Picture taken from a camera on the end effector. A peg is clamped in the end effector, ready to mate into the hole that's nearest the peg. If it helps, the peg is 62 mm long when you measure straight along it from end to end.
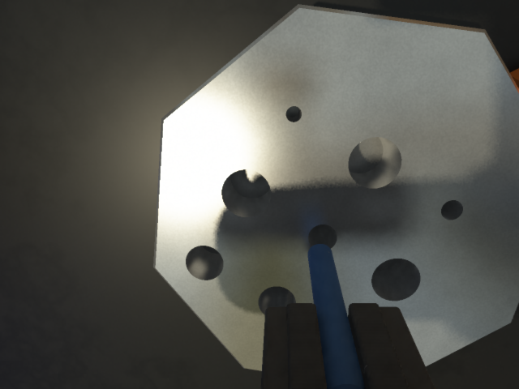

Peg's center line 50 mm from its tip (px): x=339, y=360
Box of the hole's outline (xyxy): [308, 224, 337, 250]
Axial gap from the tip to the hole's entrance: 2.2 mm
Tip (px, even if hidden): x=319, y=253
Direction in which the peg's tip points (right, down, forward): [0.05, -0.39, 0.92]
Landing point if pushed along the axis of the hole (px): x=319, y=250
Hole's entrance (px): x=322, y=237
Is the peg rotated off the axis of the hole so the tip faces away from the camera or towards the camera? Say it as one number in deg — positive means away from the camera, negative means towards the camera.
-7
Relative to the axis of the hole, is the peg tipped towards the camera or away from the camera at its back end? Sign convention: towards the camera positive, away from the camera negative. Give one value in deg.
-7
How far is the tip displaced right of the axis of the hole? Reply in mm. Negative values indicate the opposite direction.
-2.4
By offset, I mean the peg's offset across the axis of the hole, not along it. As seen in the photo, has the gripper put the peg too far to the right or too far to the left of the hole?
It has put it too far to the left.
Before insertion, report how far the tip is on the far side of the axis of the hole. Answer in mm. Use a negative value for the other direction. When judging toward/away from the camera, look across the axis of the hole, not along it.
+4.8
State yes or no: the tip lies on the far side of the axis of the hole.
Yes
